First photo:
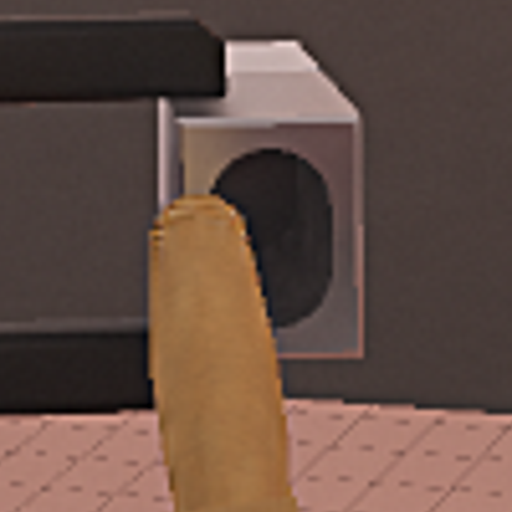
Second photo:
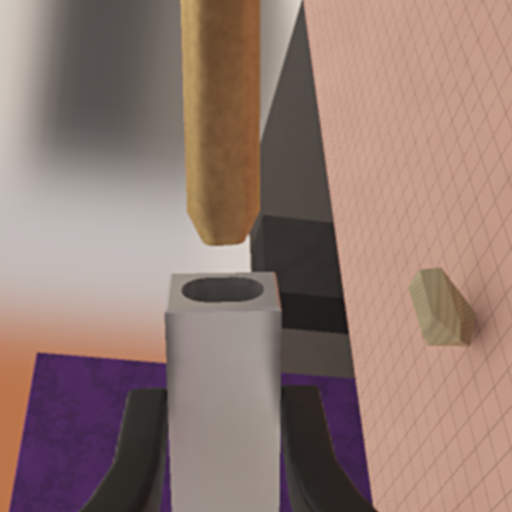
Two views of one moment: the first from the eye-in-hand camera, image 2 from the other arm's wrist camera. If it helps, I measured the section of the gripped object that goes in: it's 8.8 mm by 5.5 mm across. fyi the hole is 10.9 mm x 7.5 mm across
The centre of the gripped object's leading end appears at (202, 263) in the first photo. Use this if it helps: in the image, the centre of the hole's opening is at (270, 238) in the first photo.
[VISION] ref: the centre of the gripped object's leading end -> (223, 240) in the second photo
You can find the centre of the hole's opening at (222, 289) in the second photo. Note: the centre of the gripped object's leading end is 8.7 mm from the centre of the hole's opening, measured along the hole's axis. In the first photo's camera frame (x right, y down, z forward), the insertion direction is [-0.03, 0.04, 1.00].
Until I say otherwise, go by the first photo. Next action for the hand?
Roll the gripped object 7.4° clockwise, as seen from its rear end. Move the gripped object 4 mm right. Then guide it straight in.
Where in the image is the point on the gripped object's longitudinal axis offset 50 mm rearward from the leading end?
(222, 426)
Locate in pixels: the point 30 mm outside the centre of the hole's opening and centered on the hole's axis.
(300, 314)
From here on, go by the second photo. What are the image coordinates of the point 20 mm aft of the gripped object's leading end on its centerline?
(221, 78)
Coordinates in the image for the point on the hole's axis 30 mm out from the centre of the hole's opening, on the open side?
(219, 60)
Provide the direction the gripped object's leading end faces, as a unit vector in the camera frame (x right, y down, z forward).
[0.00, 0.94, 0.33]
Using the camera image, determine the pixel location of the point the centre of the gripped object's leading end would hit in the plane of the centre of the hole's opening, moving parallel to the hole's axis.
(224, 304)
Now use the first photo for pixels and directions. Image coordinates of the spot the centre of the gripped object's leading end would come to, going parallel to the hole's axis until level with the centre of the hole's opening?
(198, 243)
